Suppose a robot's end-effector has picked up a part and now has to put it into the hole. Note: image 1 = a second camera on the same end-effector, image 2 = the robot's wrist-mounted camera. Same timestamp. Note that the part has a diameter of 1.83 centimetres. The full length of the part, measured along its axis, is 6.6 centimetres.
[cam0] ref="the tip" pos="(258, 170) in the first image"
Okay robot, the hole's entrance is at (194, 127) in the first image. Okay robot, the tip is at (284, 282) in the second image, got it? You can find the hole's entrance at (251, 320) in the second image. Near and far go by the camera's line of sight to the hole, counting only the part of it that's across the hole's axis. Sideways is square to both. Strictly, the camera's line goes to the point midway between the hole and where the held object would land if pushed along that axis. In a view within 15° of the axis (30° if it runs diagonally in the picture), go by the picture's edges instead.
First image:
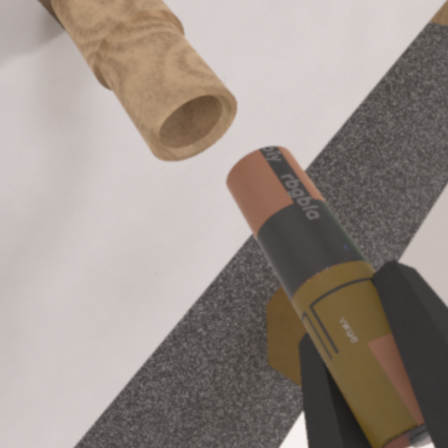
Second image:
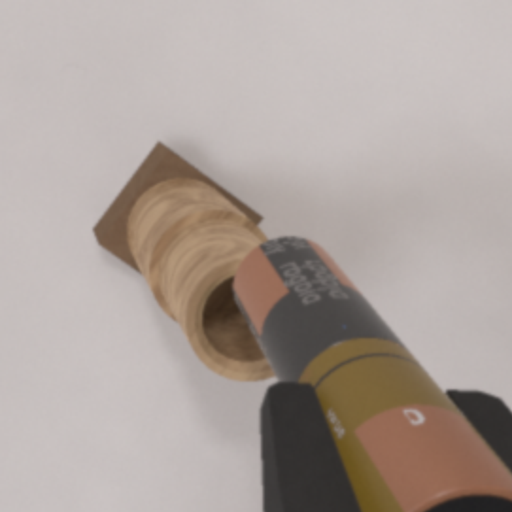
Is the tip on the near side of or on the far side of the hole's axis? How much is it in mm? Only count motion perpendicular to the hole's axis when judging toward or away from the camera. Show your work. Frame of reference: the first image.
The first image: tip at (258, 170), hole at (194, 127)
The second image: tip at (284, 282), hole at (251, 320)
Let g be the gap along the axis, d the offset away from the first image's camera, and s the offset to the right in the first image
s ≈ 6.4 mm
In the first image it looks 18.6 mm out along the axis: 0.83 g + 0.55 d - 0.01 s = 18.6
In the second image it looks 8.8 mm across the axis (right is positive): 0.96 d - 0.29 s = 8.8
Solving: g = 15.1 mm, d = 11.1 mm
Answer: 11.1 mm to the far side
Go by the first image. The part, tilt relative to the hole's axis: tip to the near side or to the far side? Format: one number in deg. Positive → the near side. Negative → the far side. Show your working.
If it were straight, the part would be seen about 64° from end-on
It's seen about 56° from end-on
Its rear end leans 64 - 56 = 8° to the near side, so its tip points to the far side
Answer: -8
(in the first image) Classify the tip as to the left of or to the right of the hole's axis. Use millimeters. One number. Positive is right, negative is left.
6.4
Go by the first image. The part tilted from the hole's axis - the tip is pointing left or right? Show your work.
Tip at (258, 170)
50 mm back along its center line: (374, 353)
If it were straight, that would be at (398, 348)
The difference has a component of 22.4 px left
At about 5.13 px/mm, that's 22.4 / 5.13 = 4.4 mm
Its rear end leans asin(4.4 / 50) = 5° that way, so its tip points right
Answer: Right
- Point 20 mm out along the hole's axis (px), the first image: (235, 183)
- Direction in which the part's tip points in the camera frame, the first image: [-0.26, -0.68, 0.68]
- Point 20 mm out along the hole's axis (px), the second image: (283, 361)
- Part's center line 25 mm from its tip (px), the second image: (335, 358)
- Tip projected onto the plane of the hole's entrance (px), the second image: (259, 258)
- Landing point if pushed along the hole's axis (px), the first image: (227, 130)
